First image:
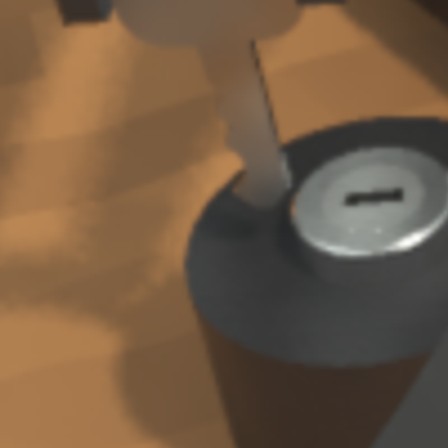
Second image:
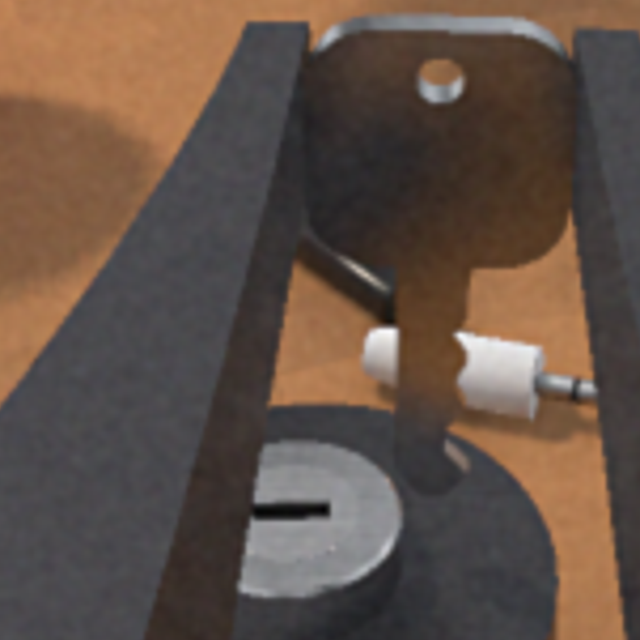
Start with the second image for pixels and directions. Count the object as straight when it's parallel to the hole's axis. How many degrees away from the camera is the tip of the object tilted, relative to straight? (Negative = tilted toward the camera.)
2°
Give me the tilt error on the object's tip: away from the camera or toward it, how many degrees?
Away from the camera, 2°
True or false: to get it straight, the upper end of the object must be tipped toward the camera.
False
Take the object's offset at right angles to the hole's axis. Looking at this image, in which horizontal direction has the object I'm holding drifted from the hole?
To the right.
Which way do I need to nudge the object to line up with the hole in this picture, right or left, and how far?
Left, 13.5 mm
